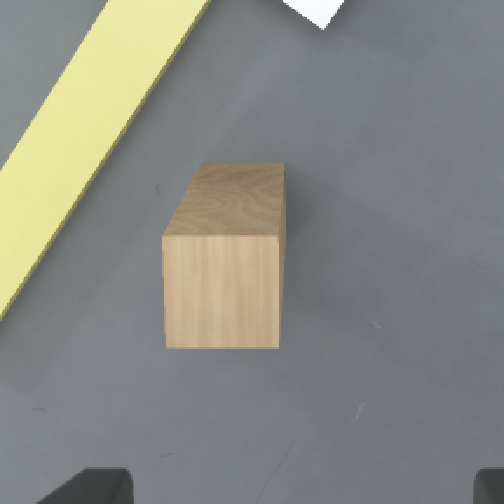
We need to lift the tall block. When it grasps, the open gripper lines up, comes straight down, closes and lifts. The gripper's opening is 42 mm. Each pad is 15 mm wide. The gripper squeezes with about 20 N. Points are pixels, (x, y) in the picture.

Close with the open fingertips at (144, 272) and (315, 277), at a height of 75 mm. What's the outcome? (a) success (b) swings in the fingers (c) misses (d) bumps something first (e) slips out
a
